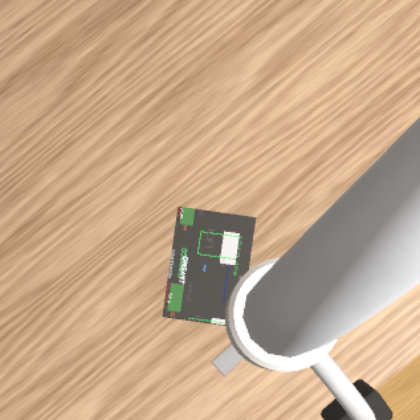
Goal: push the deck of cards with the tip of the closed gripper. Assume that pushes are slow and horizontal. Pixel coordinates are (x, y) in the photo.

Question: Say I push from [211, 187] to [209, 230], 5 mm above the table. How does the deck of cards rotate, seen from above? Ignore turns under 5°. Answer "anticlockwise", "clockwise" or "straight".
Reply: straight
